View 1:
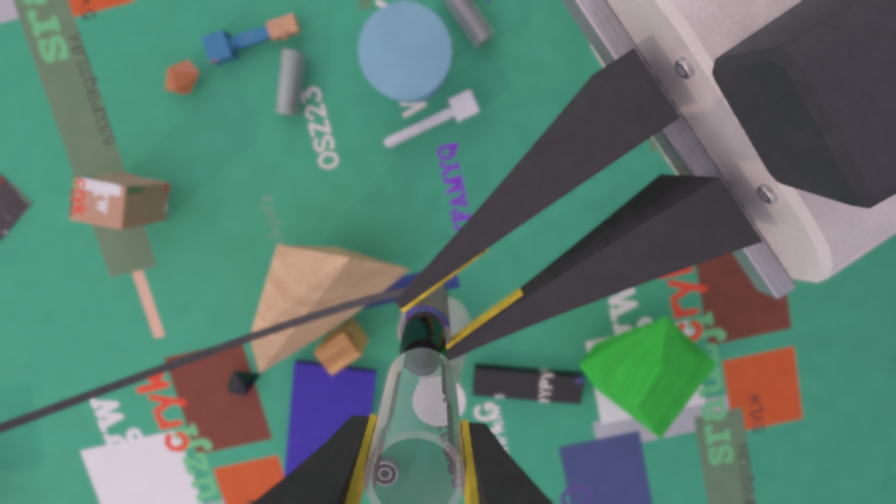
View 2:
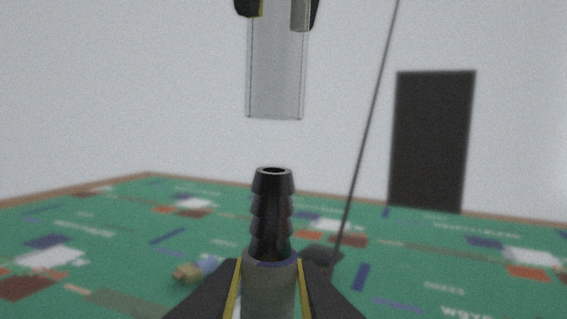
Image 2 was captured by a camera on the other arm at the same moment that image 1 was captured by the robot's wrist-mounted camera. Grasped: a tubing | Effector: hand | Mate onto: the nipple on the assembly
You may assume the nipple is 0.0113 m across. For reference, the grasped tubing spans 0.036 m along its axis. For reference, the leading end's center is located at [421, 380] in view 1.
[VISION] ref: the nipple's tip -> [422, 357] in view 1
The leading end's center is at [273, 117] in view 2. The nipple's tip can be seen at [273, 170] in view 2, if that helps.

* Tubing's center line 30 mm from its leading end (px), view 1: [416, 455]
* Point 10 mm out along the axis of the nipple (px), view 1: [421, 373]
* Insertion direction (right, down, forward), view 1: [-0.02, -0.13, 0.99]
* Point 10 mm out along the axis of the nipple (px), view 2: [275, 128]
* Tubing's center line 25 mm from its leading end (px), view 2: [279, 4]
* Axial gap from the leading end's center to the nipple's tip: 12.6 mm
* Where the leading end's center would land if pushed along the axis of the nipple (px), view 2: [271, 169]
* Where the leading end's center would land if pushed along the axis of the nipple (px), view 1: [423, 360]
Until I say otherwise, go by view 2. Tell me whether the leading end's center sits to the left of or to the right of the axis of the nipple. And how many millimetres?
Left, 0.6 mm
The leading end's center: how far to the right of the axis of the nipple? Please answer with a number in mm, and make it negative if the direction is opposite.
-0.6
